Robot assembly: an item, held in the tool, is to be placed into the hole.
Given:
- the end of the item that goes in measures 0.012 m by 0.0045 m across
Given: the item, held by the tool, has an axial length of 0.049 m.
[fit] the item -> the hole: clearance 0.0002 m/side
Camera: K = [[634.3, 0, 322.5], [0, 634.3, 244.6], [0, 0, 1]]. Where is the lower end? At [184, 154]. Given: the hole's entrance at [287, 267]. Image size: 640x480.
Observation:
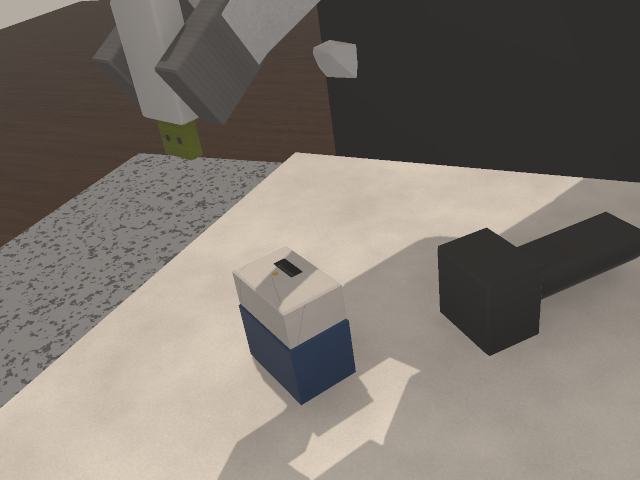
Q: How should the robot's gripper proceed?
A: Twist the item 15.4° clockwise, as seen from its upper end. Move the item 24.2 mm right and 10.2 mm to the far side. Then slide it straight in.

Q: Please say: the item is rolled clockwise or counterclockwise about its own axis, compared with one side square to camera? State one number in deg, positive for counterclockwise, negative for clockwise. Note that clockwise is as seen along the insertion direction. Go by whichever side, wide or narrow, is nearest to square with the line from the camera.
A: 34.4

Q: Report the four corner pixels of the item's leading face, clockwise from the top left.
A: [165, 154], [177, 148], [203, 154], [191, 161]

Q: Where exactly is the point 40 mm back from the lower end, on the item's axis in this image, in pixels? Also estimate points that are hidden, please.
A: [147, 13]

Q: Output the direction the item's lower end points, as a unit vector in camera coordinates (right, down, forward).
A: [0.13, 0.84, 0.52]

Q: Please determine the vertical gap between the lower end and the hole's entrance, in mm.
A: 53.4 mm

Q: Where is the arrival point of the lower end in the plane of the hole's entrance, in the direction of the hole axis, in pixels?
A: [223, 299]
